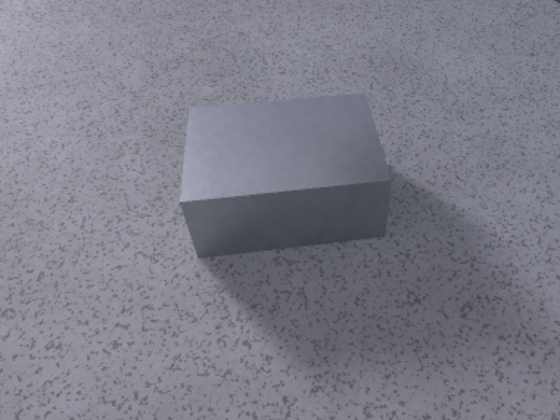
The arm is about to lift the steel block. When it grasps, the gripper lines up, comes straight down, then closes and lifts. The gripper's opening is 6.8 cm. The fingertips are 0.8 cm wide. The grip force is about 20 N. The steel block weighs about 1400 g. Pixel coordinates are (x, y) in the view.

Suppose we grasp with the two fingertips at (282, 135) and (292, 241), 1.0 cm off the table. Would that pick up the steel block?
Yes
